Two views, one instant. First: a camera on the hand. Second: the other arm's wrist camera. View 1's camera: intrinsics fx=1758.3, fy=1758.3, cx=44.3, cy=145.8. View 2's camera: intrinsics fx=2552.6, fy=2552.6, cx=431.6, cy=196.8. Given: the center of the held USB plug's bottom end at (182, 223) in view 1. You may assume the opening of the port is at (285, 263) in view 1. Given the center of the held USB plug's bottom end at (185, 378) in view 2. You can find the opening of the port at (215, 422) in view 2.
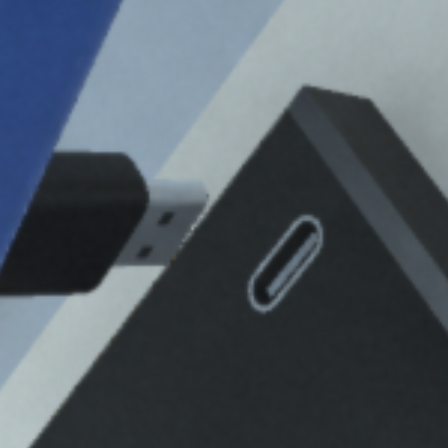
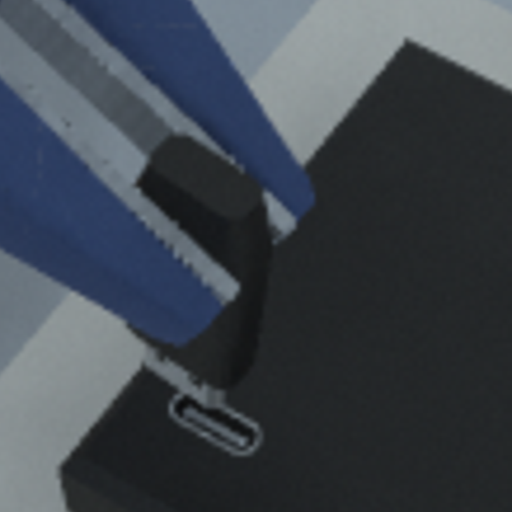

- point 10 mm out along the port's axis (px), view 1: (193, 252)
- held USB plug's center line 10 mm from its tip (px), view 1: (74, 224)
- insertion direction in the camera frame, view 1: [0.78, 0.13, 0.62]
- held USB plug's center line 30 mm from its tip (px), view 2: (204, 197)
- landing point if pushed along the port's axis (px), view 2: (193, 437)
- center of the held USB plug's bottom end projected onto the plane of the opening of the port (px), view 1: (277, 236)

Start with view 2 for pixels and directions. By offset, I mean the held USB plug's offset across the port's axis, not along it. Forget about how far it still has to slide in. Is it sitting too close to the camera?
Yes

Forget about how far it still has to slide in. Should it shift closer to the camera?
No

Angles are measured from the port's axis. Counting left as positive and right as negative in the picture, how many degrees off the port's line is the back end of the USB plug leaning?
-6°

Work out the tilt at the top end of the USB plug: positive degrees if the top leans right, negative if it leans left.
+6°

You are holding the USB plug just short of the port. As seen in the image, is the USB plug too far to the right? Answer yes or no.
No

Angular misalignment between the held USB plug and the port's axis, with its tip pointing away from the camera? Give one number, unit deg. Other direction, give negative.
+4

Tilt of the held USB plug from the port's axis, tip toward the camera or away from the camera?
away
